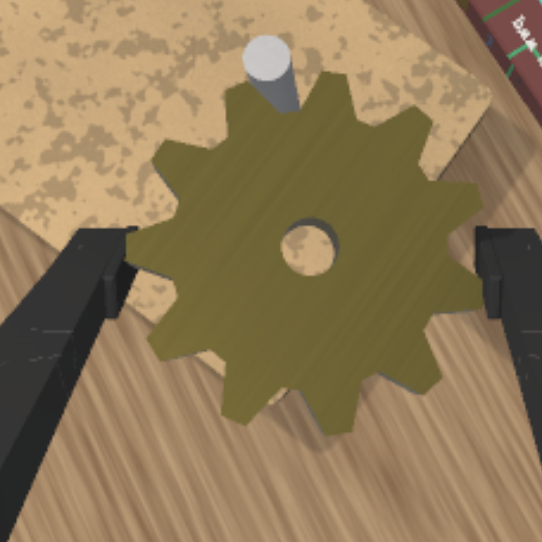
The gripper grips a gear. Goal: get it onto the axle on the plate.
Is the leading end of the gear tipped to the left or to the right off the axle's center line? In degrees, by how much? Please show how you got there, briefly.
Leading end at (306, 252)
10 mm back along its center line: (311, 244)
If it were straight, that would be at (303, 243)
The difference has a component of 8.4 px to the right
At about 8.54 px/mm, that's 8.4 / 8.54 = 1.0 mm
Its rear end leans asin(1.0 / 10) = 6° that way, so its leading end points to the left
Answer: 6 deg left
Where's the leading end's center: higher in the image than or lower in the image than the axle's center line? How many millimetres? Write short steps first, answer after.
Leading end at (306, 252), axle at (266, 57)
Gap along the axis ≈ 6.8 mm
Pushed straight on, it lands at (308, 258)
Its miss has a component of 200.5 px toward the bottom of the picture
Scale that way ≈ 7.26 px/mm
Offset = 200.5 / 7.26 = 27.6 mm
Answer: 27.6 mm lower
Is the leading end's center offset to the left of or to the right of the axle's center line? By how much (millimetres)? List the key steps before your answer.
Leading end at (306, 252), axle at (266, 57)
Gap along the axis ≈ 6.8 mm
Pushed straight on, it lands at (308, 258)
Its miss has a component of 44.8 px to the right
Scale that way ≈ 7.39 px/mm
Offset = 44.8 / 7.39 = 6.1 mm
Answer: 6.1 mm right
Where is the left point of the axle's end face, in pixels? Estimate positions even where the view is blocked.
(242, 57)
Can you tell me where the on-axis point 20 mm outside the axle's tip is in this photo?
(254, 11)
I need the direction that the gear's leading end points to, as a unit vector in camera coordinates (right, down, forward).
[-0.10, 0.24, 0.97]
